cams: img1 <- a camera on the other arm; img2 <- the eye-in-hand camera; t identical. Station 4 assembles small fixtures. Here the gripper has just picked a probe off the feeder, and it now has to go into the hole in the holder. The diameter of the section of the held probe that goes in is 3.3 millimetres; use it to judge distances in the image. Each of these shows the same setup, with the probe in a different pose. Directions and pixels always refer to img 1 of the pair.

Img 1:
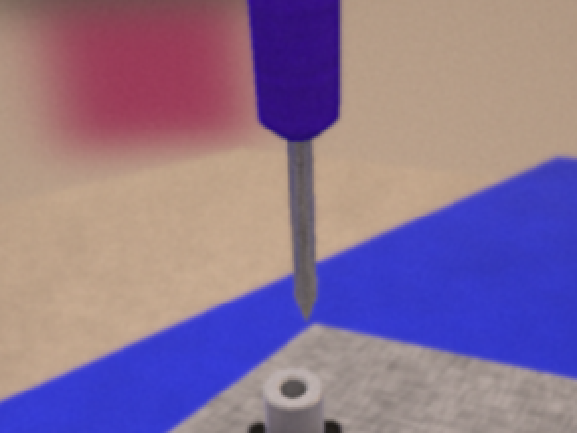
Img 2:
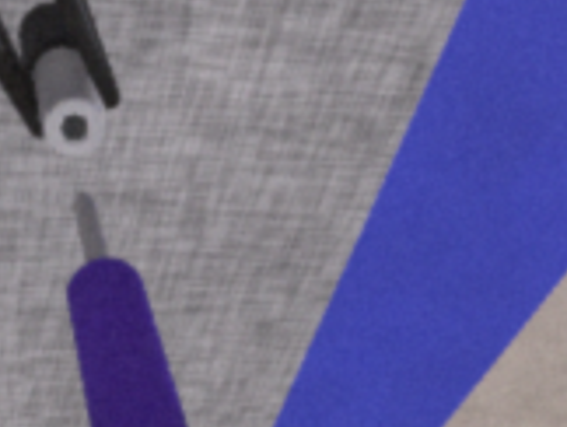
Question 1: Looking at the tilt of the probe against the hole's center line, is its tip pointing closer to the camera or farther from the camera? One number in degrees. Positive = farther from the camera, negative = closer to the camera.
3.3
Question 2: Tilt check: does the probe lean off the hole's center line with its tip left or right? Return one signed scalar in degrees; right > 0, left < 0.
1.2
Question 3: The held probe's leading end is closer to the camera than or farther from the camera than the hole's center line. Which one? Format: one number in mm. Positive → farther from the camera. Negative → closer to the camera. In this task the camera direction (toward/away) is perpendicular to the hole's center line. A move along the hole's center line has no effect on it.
6.2

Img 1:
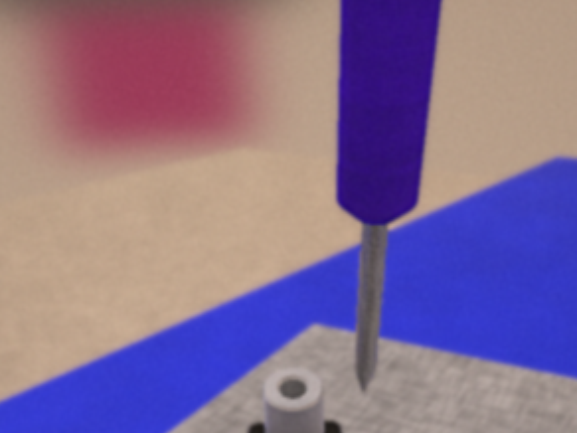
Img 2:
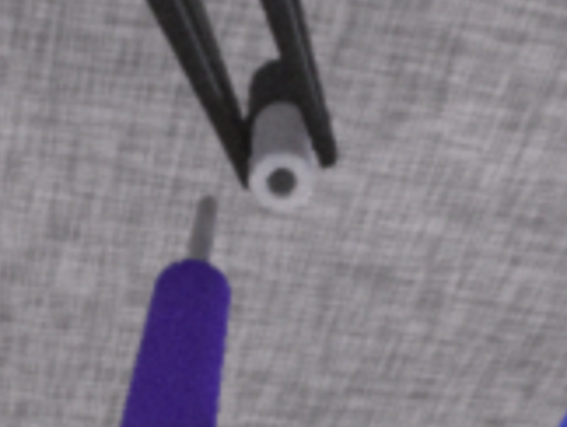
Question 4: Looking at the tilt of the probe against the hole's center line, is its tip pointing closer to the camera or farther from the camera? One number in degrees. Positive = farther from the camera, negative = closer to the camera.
0.7
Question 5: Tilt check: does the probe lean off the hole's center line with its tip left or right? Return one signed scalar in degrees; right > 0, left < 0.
-0.1
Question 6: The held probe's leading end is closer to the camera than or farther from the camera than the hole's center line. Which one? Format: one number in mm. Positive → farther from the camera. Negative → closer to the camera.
-0.9
